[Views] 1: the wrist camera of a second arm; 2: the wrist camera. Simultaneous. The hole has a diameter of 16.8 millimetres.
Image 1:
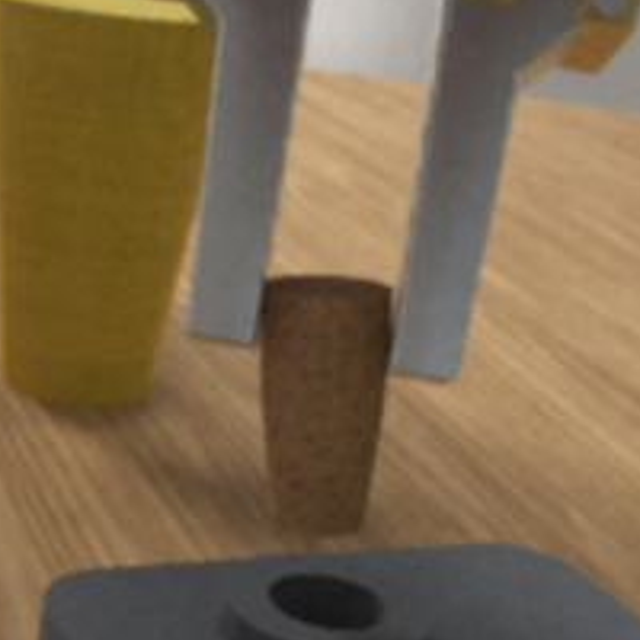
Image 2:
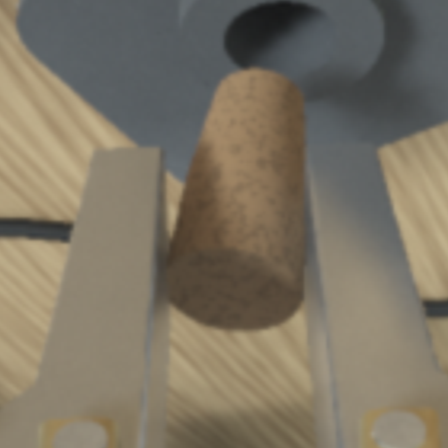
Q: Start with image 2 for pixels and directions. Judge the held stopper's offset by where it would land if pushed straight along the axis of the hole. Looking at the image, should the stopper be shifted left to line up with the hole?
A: No
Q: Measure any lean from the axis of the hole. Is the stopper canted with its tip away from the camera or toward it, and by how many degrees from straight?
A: Tip away from the camera, 5°
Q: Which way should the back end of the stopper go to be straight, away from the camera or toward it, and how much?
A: Away from the camera, 5 degrees.
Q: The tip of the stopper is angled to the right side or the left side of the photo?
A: It is angled to the right side.
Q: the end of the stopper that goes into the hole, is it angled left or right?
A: right
